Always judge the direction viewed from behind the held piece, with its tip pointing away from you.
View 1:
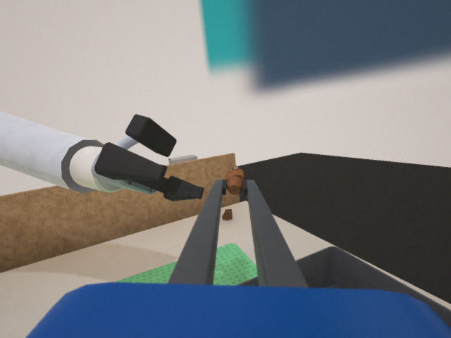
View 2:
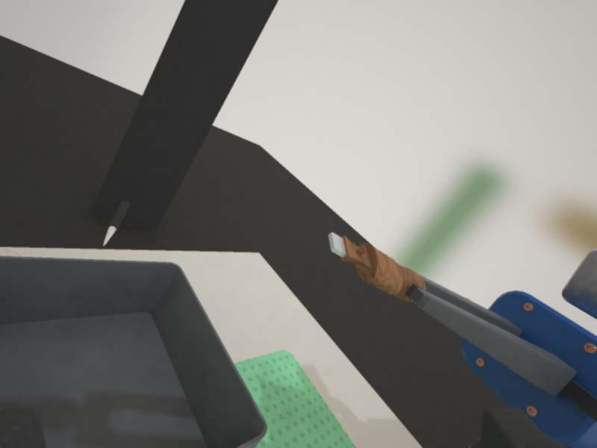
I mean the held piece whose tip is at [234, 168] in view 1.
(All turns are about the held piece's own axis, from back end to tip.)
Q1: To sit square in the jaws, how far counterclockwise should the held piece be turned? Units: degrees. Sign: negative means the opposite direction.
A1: -25

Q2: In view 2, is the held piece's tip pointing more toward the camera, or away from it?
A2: Toward

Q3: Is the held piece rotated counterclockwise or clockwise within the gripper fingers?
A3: Counterclockwise
